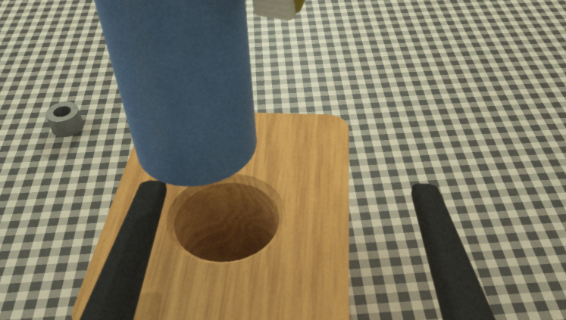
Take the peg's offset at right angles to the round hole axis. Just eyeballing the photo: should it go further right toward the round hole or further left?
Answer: It should go further right.

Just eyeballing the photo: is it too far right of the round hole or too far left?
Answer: It's too far left.

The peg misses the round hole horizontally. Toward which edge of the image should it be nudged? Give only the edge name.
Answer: right

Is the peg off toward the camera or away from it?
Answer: toward

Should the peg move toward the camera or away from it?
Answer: away
